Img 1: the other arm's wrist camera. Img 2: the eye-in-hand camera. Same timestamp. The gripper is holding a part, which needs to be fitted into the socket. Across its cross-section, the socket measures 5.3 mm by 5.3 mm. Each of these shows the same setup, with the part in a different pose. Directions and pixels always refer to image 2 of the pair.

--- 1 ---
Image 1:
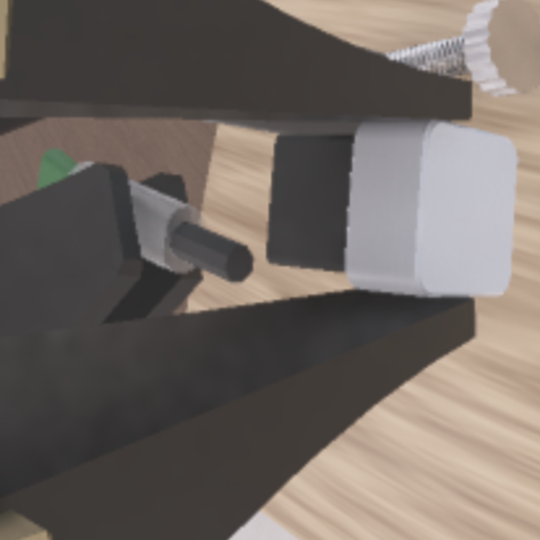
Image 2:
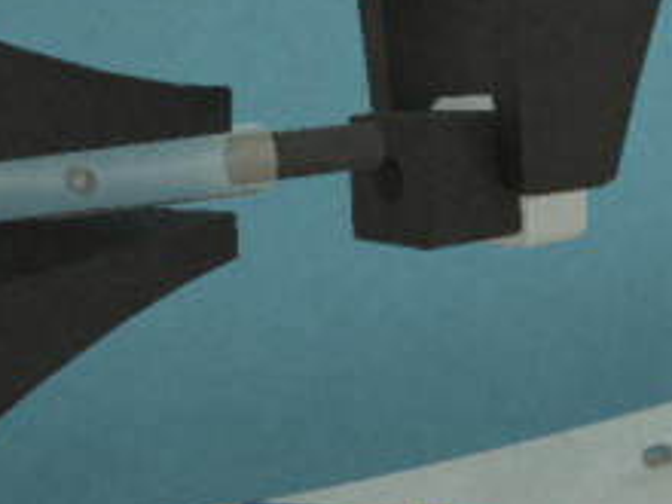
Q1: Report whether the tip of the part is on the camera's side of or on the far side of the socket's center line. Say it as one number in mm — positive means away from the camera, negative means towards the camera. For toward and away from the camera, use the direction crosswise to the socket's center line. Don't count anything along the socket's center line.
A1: -8.4

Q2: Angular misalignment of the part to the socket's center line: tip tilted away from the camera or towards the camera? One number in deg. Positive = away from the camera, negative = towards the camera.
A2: -10

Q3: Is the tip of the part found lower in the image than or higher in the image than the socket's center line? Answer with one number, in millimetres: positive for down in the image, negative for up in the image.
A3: -4.0
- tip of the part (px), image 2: (374, 144)
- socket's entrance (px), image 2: (388, 180)
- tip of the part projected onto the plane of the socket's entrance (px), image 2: (432, 140)
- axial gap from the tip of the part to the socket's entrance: 7.8 mm

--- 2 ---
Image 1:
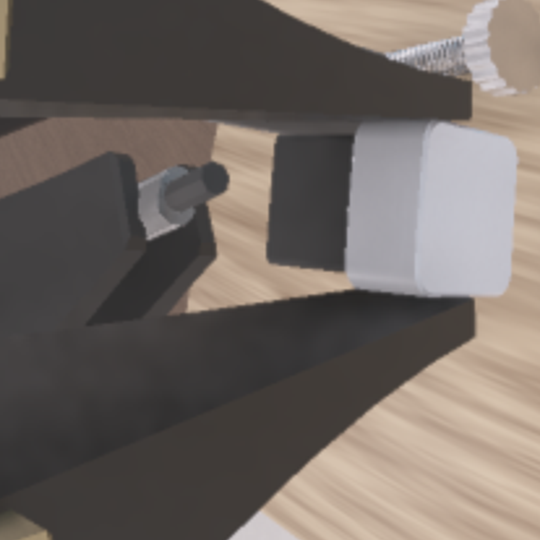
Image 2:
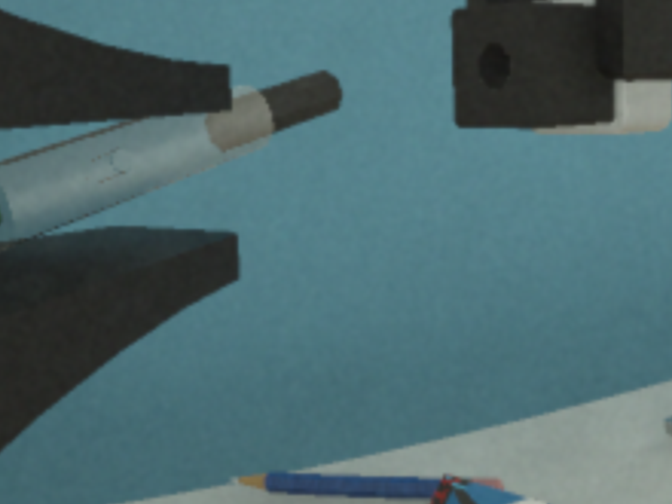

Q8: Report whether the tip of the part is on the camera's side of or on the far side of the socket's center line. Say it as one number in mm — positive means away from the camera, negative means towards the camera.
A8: +2.8

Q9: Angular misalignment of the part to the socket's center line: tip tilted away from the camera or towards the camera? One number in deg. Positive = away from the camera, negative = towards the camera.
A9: +12

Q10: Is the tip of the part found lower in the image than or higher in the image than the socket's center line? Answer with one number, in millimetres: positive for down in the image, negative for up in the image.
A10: +2.3
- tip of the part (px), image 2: (327, 91)
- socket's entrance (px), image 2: (493, 66)
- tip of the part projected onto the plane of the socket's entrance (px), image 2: (477, 86)
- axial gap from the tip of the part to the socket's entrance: 22.4 mm

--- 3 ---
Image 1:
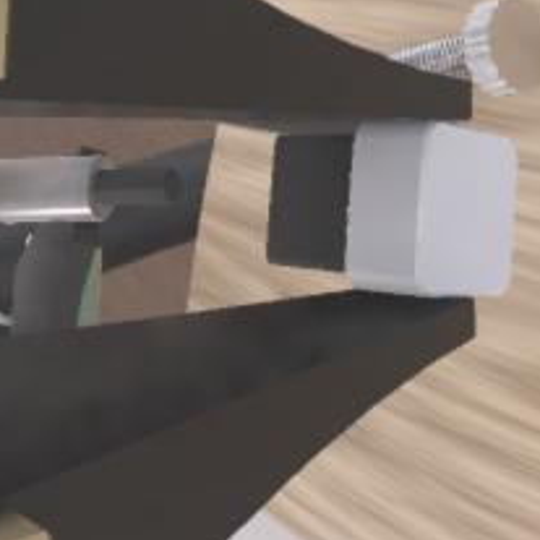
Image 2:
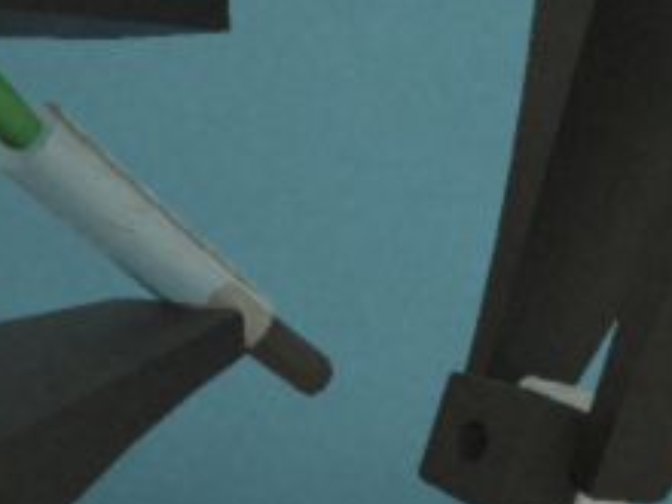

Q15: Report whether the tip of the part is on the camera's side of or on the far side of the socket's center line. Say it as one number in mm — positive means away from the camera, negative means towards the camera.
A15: +0.4

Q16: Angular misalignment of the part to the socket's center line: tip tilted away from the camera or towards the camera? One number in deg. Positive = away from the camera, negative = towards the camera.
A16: +9

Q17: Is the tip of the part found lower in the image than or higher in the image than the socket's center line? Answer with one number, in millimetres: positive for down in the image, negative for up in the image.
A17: -3.9
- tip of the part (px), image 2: (315, 377)
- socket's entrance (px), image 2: (471, 442)
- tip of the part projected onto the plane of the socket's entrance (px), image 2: (474, 411)
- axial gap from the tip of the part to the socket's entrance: 24.6 mm

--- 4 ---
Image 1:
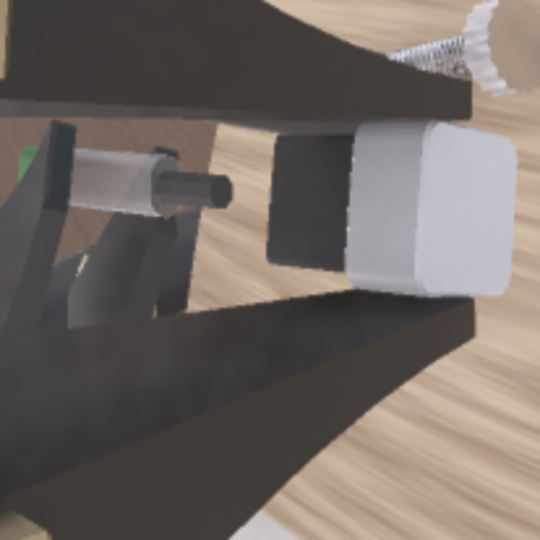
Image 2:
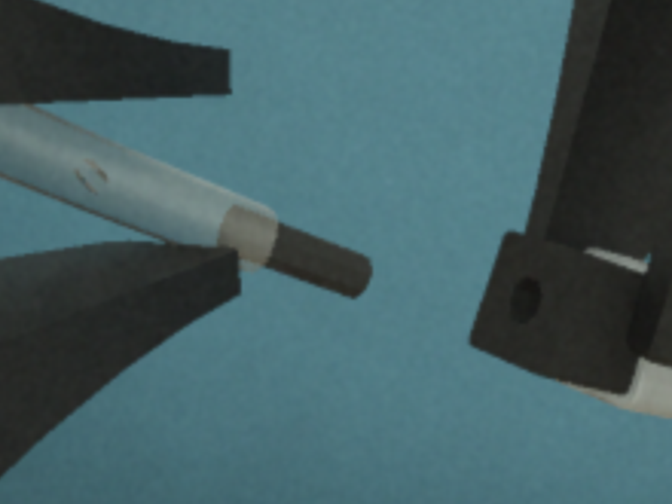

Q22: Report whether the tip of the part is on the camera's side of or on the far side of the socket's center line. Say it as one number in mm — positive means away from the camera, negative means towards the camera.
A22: +1.2

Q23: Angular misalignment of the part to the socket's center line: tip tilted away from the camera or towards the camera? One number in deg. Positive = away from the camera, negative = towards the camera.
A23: -1

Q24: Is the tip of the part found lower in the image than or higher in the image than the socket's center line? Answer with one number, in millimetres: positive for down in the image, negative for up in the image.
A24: +3.0
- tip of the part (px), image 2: (359, 277)
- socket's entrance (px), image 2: (523, 300)
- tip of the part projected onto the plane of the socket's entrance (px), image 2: (510, 322)
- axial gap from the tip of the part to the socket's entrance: 21.5 mm
